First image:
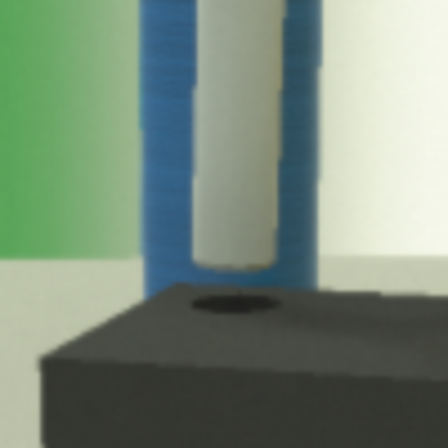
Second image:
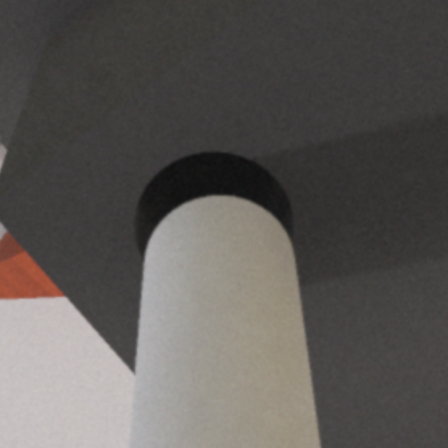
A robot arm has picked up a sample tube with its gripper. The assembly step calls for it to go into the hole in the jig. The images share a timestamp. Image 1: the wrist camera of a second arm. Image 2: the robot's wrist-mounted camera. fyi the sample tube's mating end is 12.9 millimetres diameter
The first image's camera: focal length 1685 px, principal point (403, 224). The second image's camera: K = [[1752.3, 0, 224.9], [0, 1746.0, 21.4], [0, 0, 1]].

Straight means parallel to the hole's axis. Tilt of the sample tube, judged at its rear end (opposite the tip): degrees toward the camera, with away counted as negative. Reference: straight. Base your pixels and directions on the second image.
2°

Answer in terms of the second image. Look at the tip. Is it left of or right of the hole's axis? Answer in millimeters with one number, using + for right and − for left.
1

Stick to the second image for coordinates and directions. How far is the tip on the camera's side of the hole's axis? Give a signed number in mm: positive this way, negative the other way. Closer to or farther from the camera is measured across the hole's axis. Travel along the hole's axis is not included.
-1

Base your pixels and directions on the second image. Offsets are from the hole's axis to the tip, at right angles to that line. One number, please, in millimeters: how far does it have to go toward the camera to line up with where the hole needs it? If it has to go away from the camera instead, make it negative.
+1 mm

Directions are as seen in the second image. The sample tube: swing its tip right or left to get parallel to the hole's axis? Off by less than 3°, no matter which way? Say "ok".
ok
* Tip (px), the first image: (233, 264)
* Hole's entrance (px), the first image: (235, 303)
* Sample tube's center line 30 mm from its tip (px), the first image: (239, 70)
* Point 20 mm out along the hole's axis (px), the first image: (234, 176)
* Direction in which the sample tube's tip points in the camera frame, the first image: [-0.04, 0.99, 0.15]
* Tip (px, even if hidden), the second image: (219, 262)
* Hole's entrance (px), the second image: (214, 226)
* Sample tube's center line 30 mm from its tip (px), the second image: (223, 424)
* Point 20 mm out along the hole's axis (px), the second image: (211, 325)
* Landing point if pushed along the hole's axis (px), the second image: (220, 233)
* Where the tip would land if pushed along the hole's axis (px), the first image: (234, 304)
